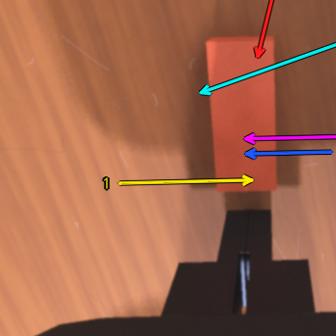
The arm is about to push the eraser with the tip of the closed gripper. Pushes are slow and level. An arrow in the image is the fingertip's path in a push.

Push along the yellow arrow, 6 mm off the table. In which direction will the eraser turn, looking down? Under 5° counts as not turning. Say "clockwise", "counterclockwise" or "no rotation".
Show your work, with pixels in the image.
The push goes from (120, 183) to (251, 180).
In the image, it goes mostly right.
The center of mass is at (244, 115).
The push's line passes below the center of mass.
Pushing right, below the center of mass, turns it counterclockwise.
Answer: counterclockwise
